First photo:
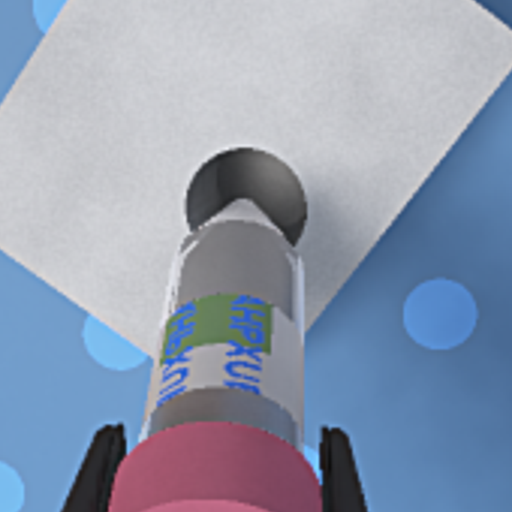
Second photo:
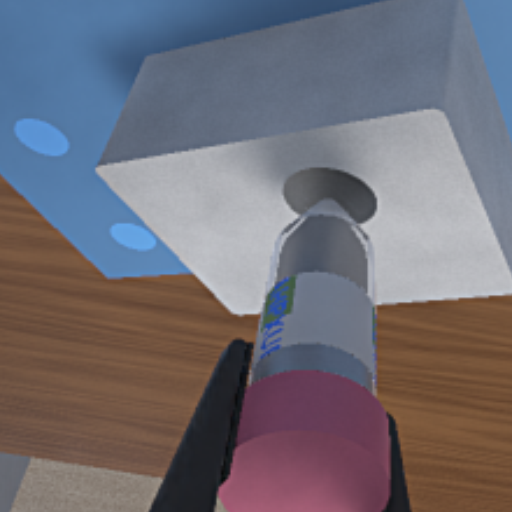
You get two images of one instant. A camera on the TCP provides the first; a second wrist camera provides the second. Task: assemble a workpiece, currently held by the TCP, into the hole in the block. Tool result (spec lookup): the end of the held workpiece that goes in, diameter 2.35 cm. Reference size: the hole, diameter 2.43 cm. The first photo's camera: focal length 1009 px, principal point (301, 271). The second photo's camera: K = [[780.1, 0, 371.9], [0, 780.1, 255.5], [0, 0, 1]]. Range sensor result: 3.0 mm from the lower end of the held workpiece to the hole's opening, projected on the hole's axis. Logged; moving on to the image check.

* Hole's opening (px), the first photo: (245, 209)
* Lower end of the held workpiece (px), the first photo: (243, 211)
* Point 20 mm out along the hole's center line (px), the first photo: (230, 230)
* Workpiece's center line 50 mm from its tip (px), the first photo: (227, 385)
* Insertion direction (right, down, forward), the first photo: [0.08, -0.25, 0.97]
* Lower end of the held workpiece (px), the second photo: (328, 208)
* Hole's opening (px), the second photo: (330, 199)
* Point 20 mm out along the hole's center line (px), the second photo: (315, 264)
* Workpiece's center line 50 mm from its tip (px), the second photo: (316, 342)
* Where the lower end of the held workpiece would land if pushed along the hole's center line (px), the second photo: (330, 199)
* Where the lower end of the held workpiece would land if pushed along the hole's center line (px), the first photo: (245, 209)

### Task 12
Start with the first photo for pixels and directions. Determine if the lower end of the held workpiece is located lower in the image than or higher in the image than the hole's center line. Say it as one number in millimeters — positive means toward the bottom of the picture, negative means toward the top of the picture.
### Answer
0.0

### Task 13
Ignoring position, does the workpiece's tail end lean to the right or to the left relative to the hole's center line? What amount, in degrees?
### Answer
Right, 4.3°

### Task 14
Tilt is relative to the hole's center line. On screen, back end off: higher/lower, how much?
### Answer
Lower, 21.4°

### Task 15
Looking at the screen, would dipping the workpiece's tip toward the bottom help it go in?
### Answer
Yes

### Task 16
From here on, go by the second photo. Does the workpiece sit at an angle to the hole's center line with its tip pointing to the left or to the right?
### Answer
Left
